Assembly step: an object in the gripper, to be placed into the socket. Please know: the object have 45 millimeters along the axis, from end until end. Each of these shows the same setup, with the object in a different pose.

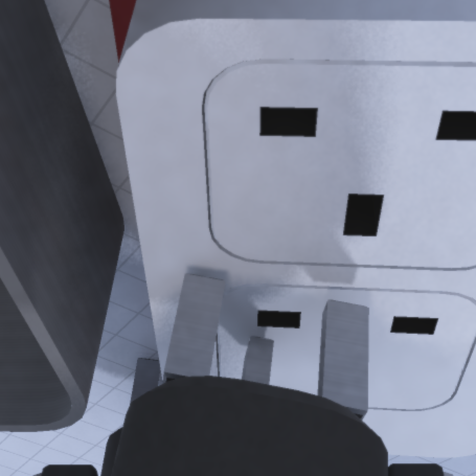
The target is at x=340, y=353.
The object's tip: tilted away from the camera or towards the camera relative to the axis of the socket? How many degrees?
Towards, 3 degrees

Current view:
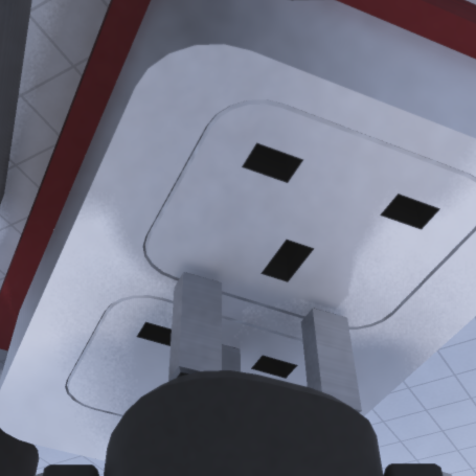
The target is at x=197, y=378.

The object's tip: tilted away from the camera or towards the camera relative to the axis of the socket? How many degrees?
Towards, 1 degree

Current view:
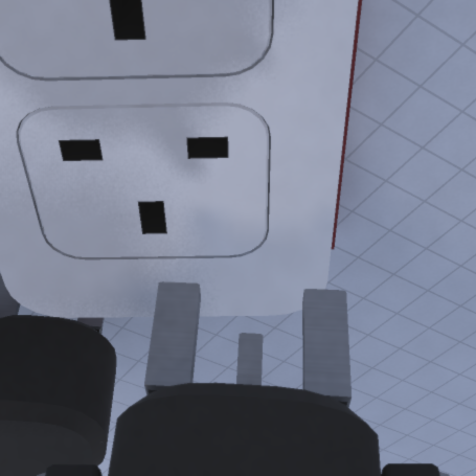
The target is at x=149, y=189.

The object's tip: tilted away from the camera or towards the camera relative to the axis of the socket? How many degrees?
Towards, 8 degrees

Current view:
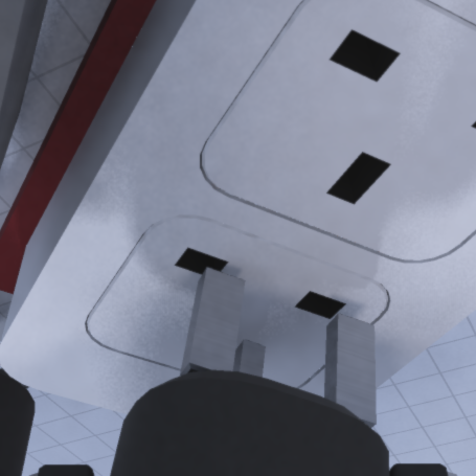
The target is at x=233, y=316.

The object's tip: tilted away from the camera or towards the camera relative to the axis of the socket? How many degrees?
Towards, 2 degrees

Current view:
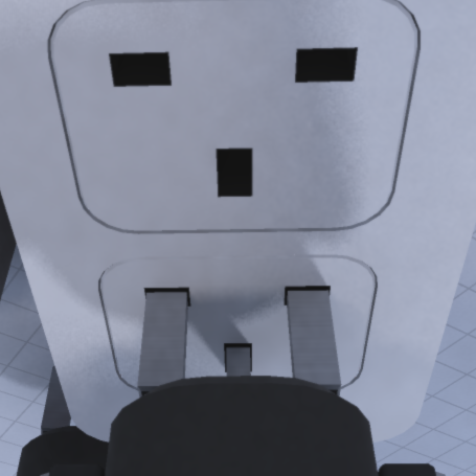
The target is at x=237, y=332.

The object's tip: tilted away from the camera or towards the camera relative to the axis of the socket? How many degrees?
0 degrees

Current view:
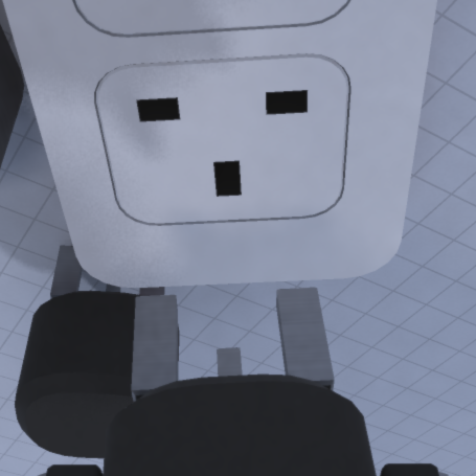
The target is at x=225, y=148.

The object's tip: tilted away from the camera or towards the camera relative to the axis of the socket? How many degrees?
0 degrees
